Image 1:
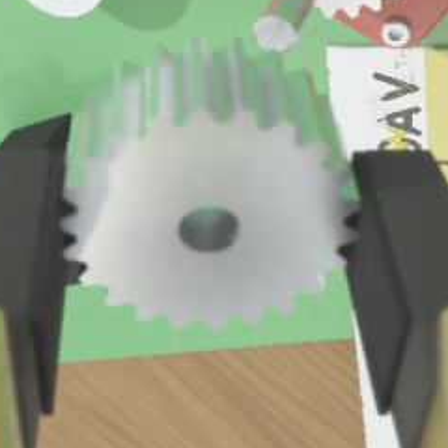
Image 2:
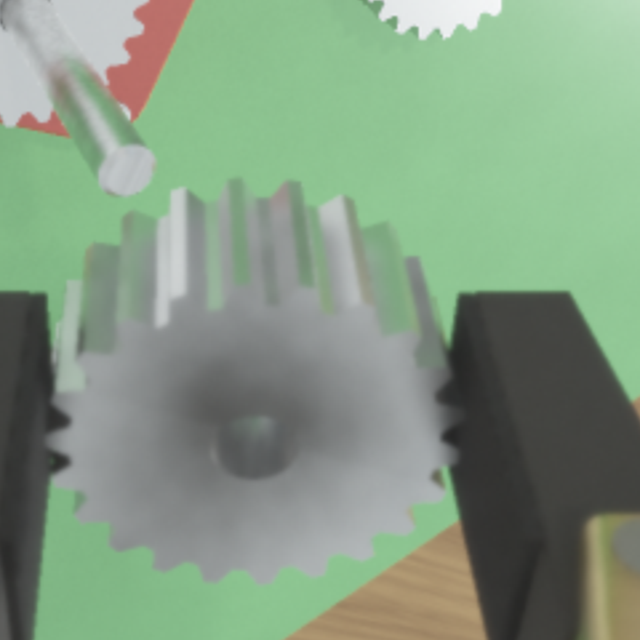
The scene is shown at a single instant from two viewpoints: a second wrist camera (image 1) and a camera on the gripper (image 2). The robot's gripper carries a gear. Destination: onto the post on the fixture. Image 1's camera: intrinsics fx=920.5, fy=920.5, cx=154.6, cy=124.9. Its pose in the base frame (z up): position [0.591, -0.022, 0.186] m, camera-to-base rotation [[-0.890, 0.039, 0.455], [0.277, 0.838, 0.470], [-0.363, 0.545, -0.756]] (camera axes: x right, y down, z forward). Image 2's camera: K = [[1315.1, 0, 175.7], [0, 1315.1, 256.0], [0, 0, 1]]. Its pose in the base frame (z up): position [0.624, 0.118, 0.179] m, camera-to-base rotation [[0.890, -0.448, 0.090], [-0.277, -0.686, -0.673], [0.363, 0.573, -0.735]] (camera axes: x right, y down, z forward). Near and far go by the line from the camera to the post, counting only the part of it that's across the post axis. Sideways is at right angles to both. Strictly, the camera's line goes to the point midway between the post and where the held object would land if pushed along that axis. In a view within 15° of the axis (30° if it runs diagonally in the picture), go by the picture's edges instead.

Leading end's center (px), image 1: (203, 152)
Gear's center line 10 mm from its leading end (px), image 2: (252, 415)
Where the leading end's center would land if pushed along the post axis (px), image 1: (266, 42)
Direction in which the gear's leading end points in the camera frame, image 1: [0.00, -0.60, 0.80]
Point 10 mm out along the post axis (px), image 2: (164, 230)
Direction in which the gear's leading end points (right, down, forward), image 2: [0.00, -0.60, 0.80]
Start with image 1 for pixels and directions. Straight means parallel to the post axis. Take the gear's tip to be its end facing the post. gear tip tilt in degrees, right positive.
-20
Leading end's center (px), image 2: (247, 335)
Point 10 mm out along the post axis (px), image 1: (252, 73)
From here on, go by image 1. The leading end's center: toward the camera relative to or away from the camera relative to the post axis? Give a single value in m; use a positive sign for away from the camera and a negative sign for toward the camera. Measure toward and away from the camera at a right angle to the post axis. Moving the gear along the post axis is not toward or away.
0.001
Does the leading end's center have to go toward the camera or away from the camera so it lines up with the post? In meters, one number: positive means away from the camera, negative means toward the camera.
-0.001
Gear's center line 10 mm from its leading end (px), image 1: (207, 207)
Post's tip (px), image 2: (129, 175)
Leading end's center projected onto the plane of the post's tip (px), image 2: (137, 167)
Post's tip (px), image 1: (272, 38)
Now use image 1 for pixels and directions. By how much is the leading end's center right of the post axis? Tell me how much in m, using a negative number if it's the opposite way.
0.000
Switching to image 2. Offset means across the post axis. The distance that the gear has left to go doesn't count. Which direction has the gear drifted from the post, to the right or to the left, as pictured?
It has drifted to the right.
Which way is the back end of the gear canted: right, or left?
It's canted left.
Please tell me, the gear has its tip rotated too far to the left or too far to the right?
Too far to the right.
